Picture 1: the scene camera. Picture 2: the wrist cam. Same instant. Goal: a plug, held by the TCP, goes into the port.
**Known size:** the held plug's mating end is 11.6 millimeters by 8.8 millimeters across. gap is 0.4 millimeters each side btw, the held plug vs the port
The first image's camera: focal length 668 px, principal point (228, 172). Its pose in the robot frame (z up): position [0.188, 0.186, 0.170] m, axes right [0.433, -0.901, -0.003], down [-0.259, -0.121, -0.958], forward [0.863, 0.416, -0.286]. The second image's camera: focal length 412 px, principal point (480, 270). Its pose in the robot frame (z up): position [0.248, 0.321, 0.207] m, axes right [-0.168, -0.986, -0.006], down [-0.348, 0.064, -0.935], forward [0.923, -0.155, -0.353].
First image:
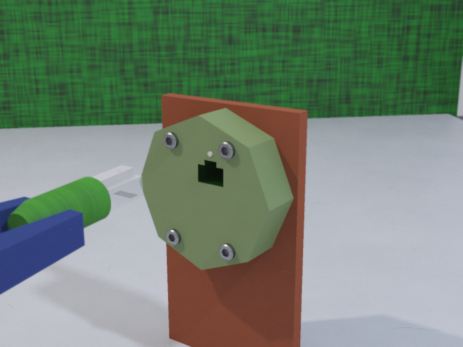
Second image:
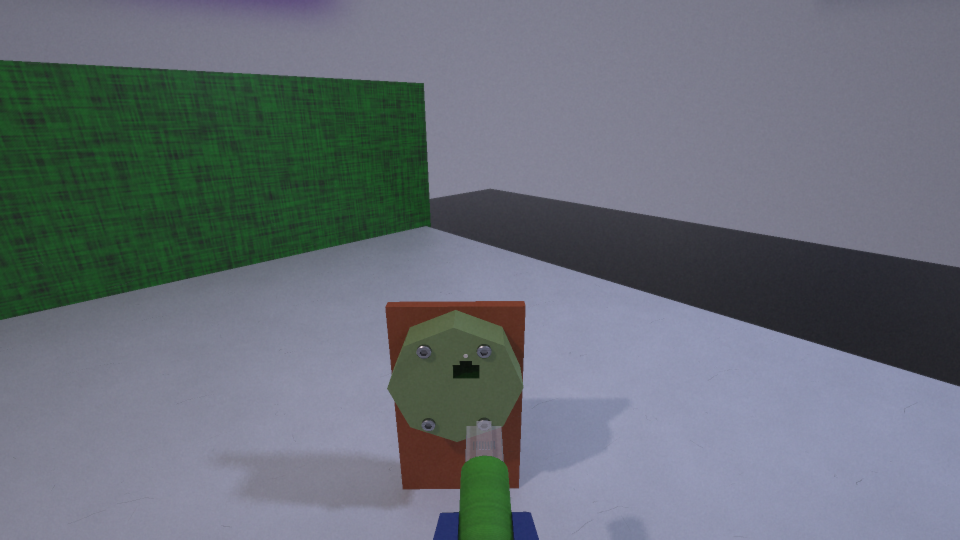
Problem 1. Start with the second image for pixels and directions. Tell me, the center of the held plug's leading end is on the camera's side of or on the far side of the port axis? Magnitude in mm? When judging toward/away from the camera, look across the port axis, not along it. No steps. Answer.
Camera's side, 12.5 mm
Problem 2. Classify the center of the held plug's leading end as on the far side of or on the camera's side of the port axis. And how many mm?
Camera's side, 12.5 mm
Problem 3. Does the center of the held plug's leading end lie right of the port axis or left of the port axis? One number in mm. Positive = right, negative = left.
7.4
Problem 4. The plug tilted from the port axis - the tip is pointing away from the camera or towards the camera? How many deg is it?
Towards, 3°
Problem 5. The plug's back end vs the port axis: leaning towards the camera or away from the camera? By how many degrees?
Away, 3°
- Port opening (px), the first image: (210, 175)
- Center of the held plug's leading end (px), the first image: (129, 182)
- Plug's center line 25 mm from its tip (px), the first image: (69, 208)
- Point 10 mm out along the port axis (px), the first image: (194, 181)
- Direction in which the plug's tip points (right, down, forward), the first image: [0.57, -0.29, 0.77]
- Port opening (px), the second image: (466, 371)
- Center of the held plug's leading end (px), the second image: (483, 432)
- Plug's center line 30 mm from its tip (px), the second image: (485, 517)
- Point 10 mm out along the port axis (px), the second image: (465, 384)
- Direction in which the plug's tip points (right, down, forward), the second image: [0.00, -0.40, 0.91]
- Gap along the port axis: 53.2 mm
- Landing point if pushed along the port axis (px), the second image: (482, 348)
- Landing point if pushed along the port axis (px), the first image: (226, 147)
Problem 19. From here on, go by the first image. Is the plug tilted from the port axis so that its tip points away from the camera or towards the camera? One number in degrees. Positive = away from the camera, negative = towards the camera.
-1
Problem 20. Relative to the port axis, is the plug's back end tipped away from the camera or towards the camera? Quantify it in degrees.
Away, 1°
